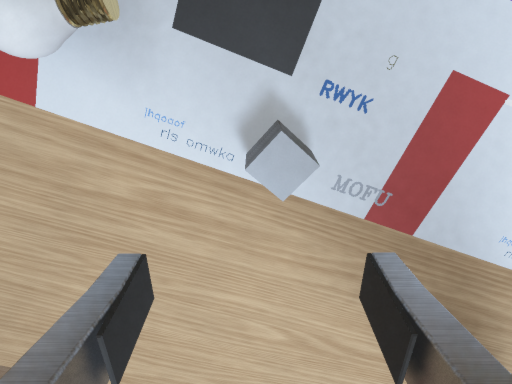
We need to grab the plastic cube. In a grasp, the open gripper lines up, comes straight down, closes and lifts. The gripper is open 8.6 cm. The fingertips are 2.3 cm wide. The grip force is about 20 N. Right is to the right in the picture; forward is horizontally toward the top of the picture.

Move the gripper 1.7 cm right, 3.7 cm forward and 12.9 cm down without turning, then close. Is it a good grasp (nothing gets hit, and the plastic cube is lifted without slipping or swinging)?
No
